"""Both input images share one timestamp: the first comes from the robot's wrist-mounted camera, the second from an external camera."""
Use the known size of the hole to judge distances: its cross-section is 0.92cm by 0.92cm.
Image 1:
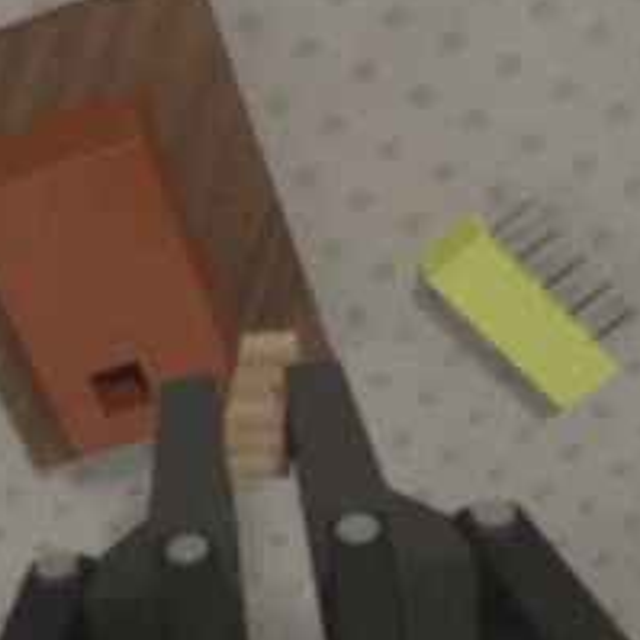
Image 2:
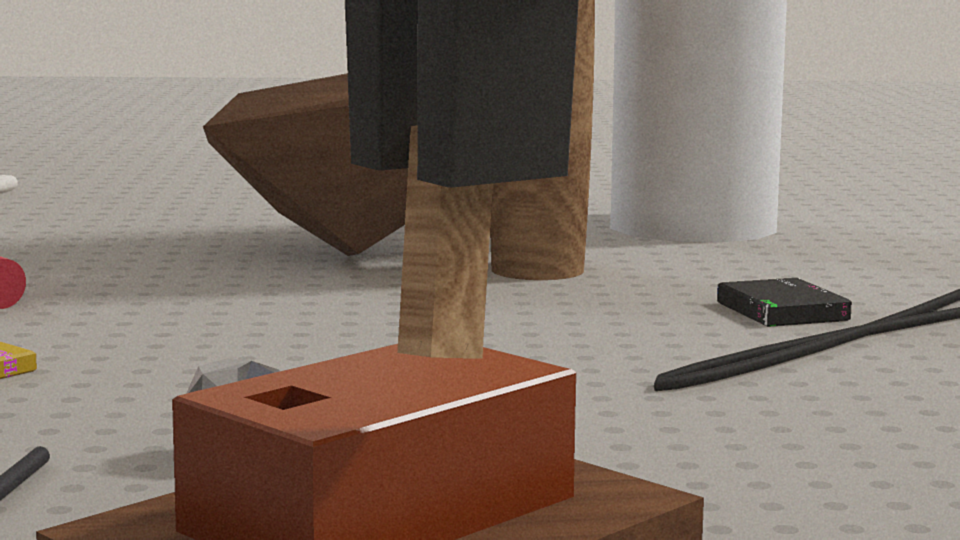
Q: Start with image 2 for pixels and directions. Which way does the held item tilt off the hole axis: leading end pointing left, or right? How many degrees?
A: 4 degrees left
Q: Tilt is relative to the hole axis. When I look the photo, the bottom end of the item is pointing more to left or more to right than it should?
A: left
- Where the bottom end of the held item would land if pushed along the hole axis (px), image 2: [439, 430]
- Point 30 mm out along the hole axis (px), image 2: [284, 195]
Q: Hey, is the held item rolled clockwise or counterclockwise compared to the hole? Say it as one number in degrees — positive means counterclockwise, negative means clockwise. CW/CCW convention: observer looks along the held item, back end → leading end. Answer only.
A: -11
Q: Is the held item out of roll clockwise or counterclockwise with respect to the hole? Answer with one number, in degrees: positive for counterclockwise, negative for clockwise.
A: -11
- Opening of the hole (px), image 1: [121, 389]
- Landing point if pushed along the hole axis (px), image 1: [266, 321]
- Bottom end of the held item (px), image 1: [272, 356]
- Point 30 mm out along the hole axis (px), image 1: [121, 502]
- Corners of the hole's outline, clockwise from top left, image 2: [243, 397], [291, 385], [331, 397], [283, 410]
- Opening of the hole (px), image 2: [287, 397]
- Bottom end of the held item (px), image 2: [439, 355]
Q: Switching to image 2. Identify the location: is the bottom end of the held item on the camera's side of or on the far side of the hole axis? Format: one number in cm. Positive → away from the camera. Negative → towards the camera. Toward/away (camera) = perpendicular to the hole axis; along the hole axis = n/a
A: -1.7
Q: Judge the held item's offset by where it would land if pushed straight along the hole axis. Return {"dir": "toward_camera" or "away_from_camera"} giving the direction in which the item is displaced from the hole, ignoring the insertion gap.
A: {"dir": "toward_camera"}
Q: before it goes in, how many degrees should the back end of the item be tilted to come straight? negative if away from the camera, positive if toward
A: +12°
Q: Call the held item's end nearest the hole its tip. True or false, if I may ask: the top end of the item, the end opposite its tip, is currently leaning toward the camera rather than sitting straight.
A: False
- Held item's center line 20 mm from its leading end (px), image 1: [262, 415]
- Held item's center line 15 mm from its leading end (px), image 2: [446, 246]
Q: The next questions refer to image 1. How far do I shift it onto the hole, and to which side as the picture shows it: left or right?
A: 25 mm to the left
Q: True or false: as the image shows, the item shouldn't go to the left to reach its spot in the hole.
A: False
